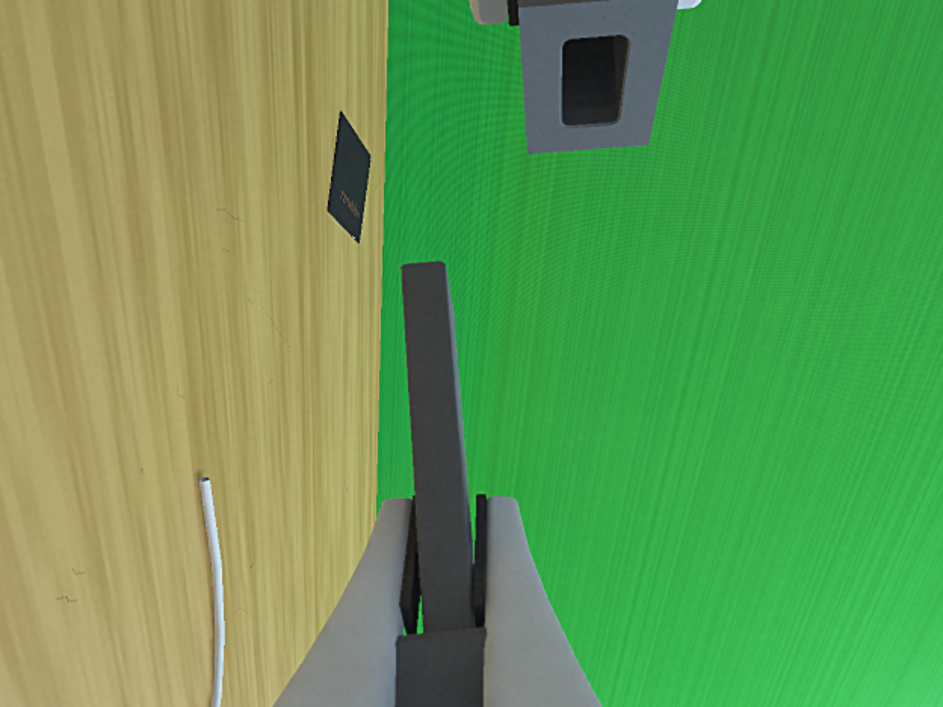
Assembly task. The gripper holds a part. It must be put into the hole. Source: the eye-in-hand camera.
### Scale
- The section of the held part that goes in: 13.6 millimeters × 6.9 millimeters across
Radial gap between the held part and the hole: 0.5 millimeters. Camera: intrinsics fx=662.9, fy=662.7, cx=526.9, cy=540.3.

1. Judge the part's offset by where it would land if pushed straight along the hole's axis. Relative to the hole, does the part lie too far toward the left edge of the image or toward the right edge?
It lies too far toward the left edge.

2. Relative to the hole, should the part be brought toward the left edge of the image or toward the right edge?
It should be brought toward the right edge.

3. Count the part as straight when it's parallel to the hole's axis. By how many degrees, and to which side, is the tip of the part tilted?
3° to the left

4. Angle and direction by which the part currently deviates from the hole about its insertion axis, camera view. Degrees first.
3° clockwise

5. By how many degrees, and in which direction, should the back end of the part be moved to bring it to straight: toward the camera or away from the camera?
10°, away from the camera

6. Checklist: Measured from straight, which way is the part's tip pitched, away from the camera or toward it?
The tip is pitched 10° away from the camera.

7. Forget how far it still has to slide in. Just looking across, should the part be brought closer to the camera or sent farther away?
closer

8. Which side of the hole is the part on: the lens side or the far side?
the far side
